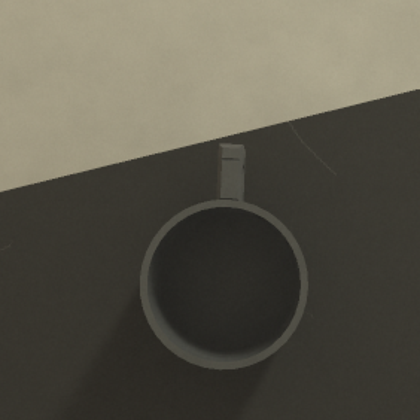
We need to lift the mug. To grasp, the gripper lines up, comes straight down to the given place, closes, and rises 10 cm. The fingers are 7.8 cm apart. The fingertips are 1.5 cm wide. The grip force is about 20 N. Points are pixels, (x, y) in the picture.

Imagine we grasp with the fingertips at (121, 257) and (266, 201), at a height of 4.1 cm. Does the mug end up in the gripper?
Yes
